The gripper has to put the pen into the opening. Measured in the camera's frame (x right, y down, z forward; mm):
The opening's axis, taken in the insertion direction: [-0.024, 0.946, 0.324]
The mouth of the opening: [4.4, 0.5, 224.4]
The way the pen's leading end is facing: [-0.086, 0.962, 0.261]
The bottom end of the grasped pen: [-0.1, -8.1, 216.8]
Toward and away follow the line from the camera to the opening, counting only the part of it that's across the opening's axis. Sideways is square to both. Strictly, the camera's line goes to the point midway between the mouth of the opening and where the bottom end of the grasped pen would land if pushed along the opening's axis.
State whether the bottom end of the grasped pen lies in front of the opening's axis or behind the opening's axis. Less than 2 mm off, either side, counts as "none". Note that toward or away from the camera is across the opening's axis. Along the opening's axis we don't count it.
In front
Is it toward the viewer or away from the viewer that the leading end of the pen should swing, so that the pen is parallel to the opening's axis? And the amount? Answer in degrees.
Away, 4 degrees
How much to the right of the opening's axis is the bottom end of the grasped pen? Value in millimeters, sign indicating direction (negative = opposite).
-5
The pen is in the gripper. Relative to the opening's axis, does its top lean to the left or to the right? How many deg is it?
Right, 3 degrees
